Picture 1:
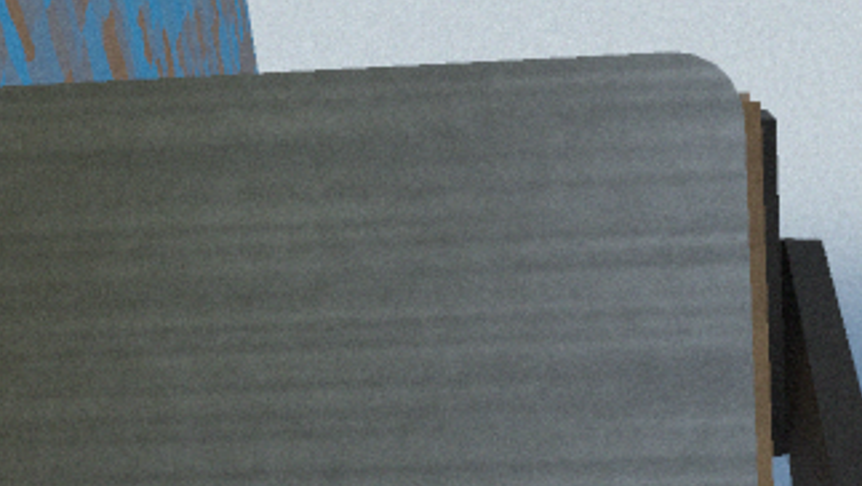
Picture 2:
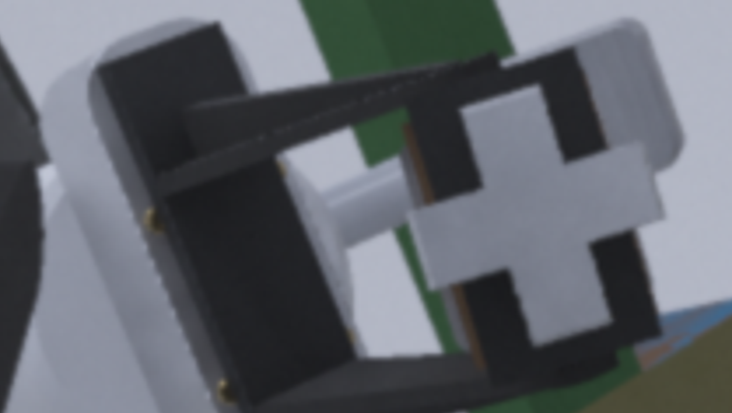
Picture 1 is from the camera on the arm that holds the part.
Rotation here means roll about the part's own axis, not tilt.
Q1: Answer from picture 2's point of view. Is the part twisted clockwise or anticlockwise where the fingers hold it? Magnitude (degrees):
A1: clockwise, 4.7°
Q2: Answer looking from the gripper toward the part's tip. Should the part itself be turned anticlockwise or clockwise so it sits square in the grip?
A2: clockwise
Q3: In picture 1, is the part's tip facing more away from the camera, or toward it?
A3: away
